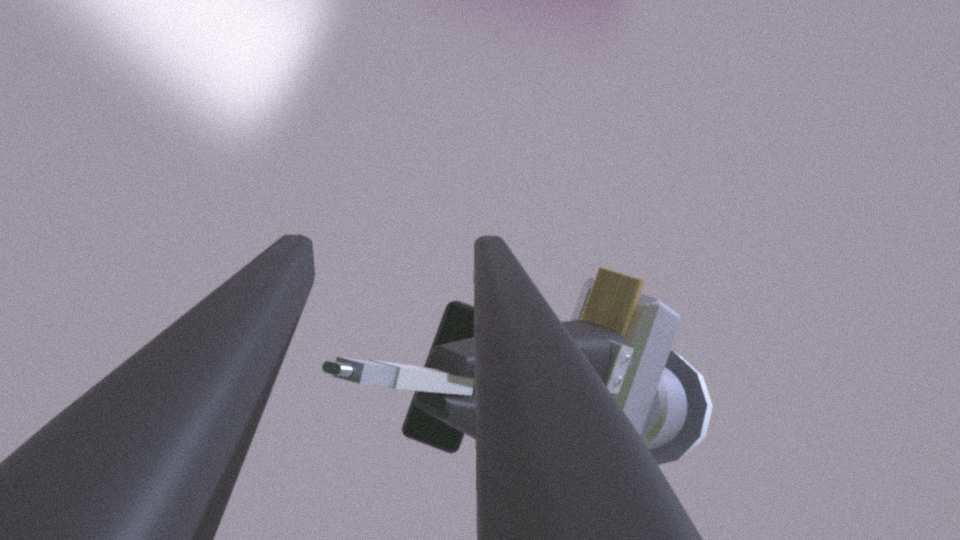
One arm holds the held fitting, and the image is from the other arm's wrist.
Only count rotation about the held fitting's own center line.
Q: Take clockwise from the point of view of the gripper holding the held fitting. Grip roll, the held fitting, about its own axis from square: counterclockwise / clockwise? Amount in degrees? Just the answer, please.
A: clockwise, 8.0°
